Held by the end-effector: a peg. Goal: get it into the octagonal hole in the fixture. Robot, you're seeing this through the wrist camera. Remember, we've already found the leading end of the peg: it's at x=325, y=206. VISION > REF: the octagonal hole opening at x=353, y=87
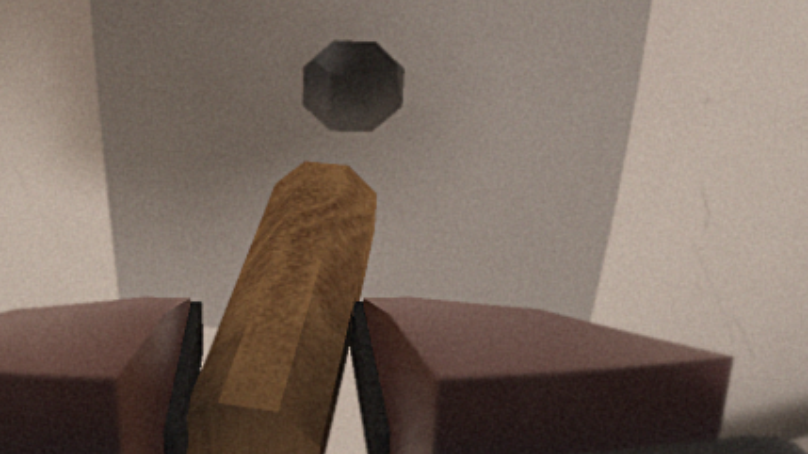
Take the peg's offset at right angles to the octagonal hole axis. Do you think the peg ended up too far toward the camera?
No

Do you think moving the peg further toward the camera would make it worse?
No

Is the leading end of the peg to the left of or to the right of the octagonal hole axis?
left

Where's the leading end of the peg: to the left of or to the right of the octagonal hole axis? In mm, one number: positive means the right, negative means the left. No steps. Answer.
-3.9

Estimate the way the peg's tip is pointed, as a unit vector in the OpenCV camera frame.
[0.20, -0.39, 0.90]

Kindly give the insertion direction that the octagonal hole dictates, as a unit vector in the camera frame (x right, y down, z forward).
[0.04, -0.41, 0.91]

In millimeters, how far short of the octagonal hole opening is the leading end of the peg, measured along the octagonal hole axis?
21.3 mm

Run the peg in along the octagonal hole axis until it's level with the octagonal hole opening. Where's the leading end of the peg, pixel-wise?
x=325, y=121
